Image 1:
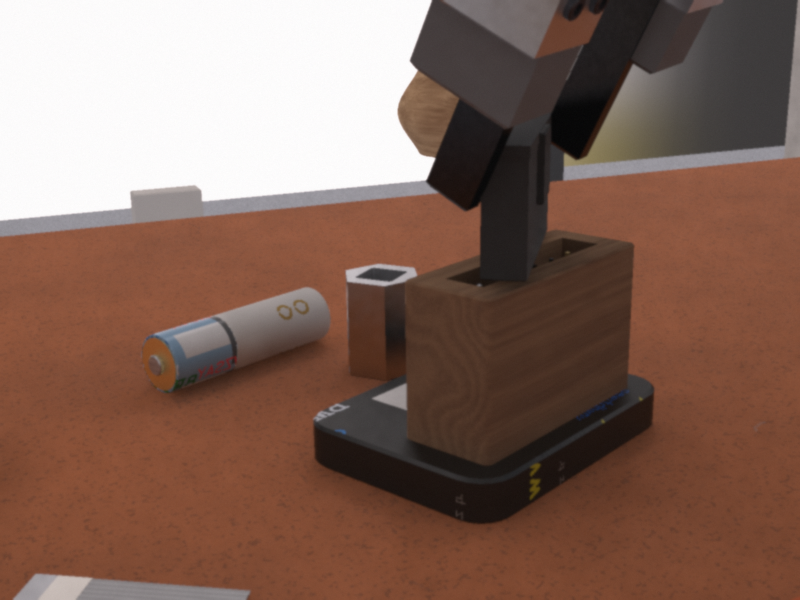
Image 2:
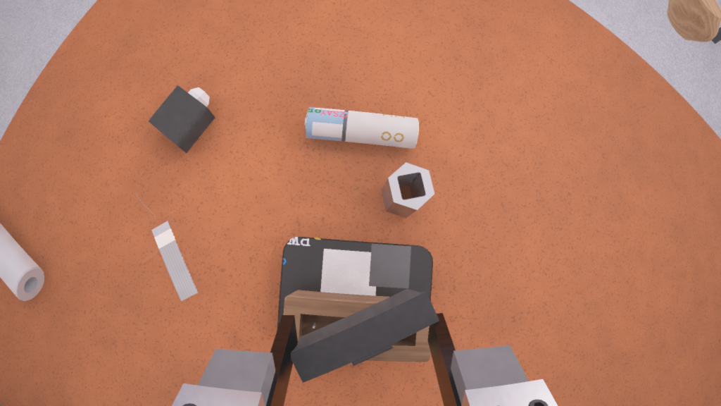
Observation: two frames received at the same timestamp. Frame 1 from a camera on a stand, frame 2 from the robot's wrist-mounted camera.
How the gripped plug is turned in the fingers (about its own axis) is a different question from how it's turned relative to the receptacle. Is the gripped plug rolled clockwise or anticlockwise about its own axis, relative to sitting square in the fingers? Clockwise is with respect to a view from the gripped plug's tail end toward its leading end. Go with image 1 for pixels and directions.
Anticlockwise

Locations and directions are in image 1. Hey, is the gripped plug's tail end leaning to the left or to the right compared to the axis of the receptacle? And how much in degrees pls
0°

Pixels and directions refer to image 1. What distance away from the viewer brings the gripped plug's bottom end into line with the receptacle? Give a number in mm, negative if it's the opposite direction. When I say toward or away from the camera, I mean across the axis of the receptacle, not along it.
-1.4

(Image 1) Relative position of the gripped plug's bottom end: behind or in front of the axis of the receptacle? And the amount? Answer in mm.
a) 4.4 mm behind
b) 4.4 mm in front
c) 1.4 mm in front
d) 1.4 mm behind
d

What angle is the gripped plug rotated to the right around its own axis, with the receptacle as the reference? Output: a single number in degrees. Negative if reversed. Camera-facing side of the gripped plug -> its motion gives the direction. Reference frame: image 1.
+28

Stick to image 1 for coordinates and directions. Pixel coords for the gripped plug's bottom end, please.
(516, 253)

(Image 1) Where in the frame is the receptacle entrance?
(525, 260)

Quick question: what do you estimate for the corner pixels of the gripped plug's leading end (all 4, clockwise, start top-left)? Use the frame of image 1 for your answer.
(507, 229), (547, 231), (526, 282), (479, 280)

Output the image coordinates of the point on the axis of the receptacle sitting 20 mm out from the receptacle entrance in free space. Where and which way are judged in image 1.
(527, 159)

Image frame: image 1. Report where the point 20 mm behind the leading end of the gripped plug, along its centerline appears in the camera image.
(517, 152)

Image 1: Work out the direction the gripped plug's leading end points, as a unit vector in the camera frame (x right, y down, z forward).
[0.02, 0.95, 0.30]

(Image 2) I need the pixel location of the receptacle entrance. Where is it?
(358, 331)

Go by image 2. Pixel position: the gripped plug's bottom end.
(359, 324)

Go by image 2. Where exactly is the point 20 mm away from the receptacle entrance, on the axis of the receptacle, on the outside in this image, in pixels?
(362, 343)

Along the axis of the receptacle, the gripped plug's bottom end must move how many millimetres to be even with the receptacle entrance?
1.0 mm

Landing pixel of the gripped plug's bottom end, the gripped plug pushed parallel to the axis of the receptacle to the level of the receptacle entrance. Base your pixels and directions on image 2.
(359, 324)

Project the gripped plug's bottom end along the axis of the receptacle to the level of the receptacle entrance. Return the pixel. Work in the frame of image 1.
(516, 258)

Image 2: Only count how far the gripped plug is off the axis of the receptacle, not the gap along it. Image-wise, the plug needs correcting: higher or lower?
Lower

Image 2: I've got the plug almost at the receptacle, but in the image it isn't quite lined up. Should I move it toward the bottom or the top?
bottom

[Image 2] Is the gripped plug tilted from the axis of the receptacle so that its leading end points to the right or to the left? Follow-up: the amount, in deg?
0°
